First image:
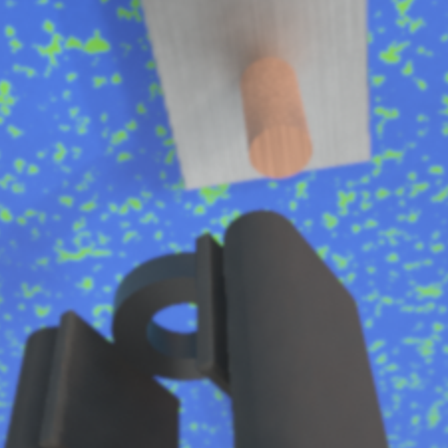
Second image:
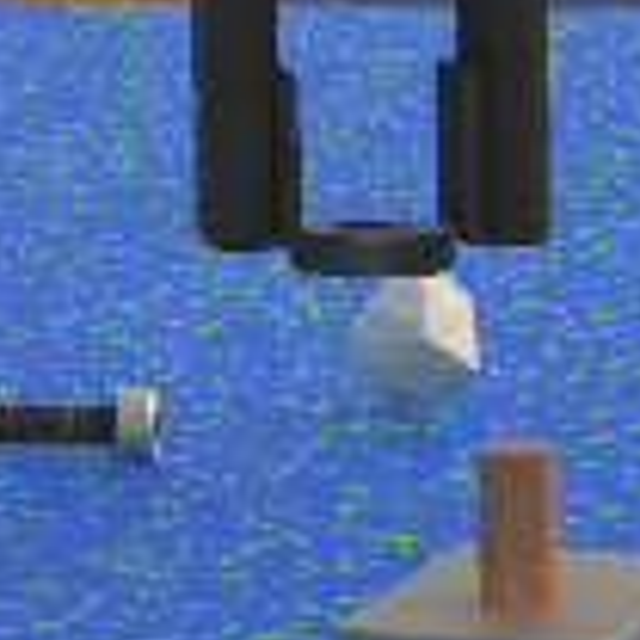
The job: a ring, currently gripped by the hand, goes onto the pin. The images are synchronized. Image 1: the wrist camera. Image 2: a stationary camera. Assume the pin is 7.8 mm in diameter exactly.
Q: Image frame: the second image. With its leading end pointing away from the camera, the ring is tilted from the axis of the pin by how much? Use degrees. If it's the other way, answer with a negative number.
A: -2
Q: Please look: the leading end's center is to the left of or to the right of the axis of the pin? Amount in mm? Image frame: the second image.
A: 14.2 mm left
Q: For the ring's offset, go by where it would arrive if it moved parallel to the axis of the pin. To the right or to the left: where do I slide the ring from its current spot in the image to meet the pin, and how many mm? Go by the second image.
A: To the right, 14.2 mm
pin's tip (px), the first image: (280, 152)
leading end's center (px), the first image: (186, 305)
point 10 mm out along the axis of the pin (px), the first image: (290, 204)
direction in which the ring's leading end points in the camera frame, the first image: [-0.02, -0.69, 0.72]
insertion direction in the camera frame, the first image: [-0.02, -0.72, 0.70]
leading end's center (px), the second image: (371, 268)
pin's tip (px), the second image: (515, 446)
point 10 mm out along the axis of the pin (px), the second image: (514, 348)
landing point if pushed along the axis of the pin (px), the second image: (373, 448)
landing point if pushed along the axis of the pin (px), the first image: (183, 203)
